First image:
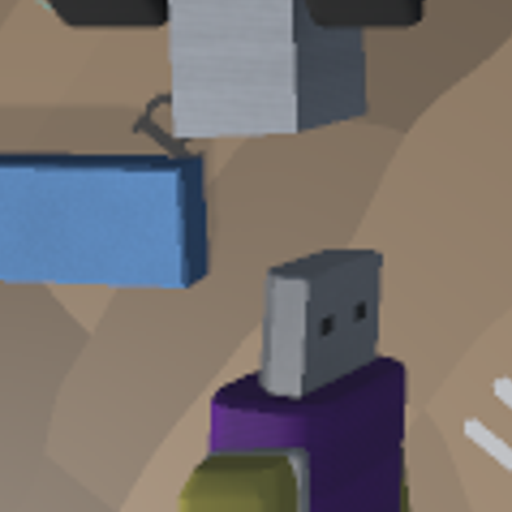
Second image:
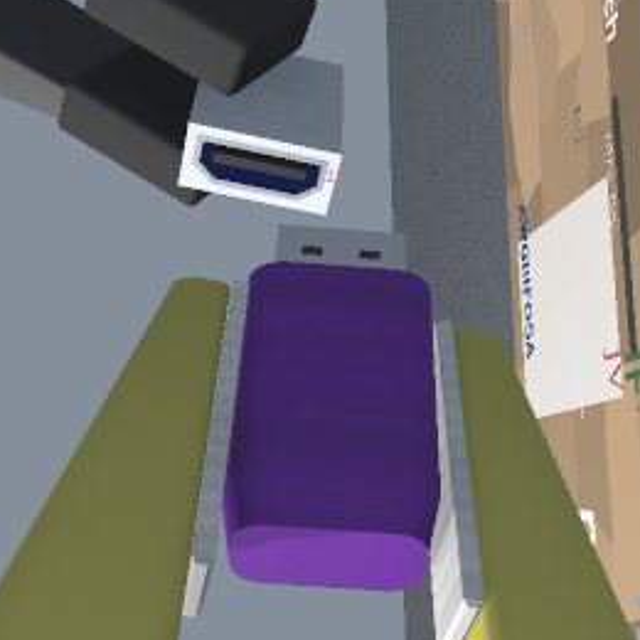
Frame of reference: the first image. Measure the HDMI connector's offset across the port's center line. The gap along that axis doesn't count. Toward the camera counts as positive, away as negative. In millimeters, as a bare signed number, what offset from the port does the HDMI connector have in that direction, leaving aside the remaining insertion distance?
-10
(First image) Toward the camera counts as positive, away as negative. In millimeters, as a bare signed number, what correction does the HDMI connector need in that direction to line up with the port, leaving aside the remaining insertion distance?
10
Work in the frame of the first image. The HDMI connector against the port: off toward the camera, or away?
away
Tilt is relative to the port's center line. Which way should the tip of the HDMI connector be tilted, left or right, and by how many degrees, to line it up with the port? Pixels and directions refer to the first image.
Left, 5.7 degrees
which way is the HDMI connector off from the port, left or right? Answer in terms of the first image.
right
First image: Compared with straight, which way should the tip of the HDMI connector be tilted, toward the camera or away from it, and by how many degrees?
Away from the camera, 2.3°
